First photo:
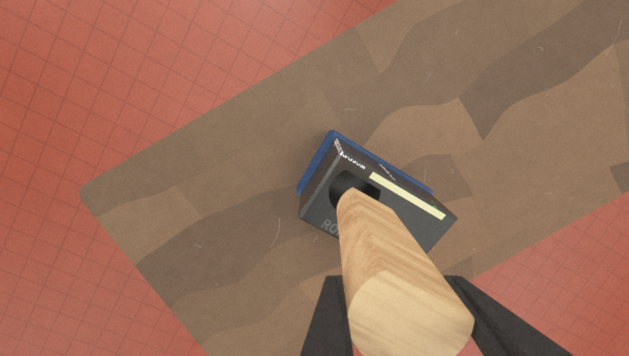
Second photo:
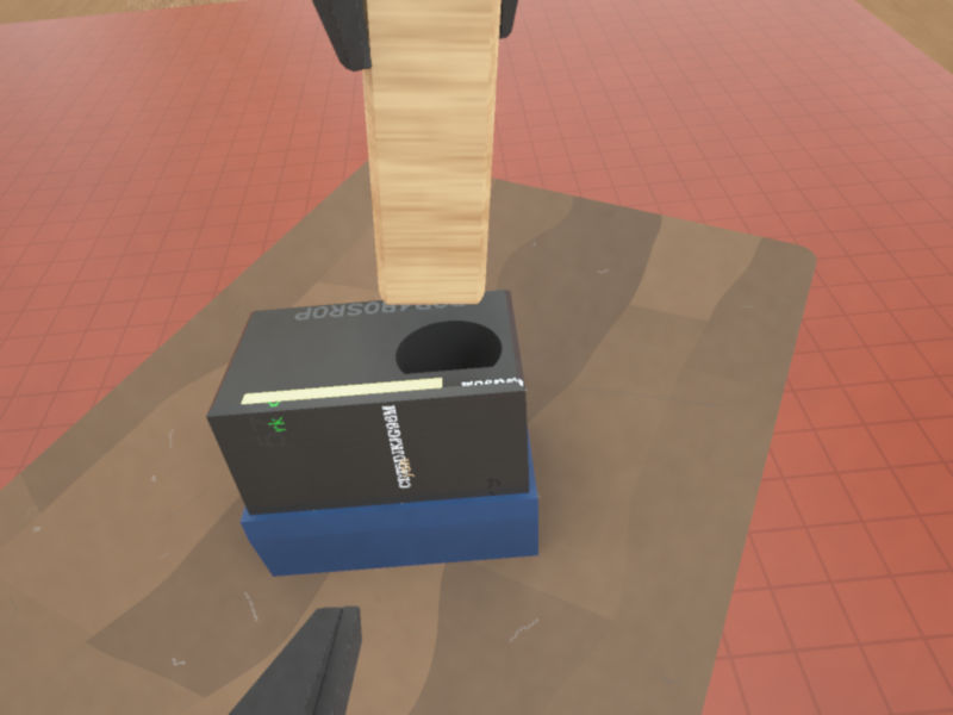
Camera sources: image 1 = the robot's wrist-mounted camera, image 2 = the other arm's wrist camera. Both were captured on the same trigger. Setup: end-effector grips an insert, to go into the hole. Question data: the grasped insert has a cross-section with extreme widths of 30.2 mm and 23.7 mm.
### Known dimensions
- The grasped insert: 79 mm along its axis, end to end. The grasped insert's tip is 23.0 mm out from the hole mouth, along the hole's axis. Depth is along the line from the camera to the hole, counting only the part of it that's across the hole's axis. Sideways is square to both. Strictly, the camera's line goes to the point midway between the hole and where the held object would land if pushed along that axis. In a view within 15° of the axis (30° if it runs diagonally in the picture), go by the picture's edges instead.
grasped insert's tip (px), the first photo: (364, 211)
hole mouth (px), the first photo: (354, 192)
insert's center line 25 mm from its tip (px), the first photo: (372, 230)
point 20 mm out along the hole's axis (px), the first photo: (359, 206)
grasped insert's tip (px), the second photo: (432, 285)
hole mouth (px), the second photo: (448, 350)
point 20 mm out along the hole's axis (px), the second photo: (441, 294)
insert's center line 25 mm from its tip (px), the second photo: (431, 207)
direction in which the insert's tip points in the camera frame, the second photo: [-0.04, 0.75, 0.66]
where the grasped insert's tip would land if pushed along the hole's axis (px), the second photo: (440, 350)
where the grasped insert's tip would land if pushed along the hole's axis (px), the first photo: (357, 195)

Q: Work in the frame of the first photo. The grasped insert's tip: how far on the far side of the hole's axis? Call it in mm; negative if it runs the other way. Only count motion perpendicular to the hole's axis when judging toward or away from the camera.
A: 2

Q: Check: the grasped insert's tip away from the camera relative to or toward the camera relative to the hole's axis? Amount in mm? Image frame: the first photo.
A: away, 2 mm

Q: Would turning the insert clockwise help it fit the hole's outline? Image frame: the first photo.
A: Yes.

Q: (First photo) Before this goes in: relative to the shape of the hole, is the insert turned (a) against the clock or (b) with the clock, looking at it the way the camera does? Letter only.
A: a

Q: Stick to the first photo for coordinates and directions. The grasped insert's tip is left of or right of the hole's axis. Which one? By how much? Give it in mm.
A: right, 1 mm

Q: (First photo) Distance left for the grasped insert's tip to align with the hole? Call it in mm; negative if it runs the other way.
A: 1

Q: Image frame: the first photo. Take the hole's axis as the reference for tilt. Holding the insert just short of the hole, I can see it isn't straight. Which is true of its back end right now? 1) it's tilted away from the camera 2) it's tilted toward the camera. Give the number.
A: 2

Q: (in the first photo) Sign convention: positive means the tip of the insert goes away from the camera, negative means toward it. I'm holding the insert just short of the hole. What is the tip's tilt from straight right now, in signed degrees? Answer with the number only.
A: 7.7

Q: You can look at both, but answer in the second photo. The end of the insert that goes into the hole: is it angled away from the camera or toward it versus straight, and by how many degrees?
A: Away from the camera, 5.1°

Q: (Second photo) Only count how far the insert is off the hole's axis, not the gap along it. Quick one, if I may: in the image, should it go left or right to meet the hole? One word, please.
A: right
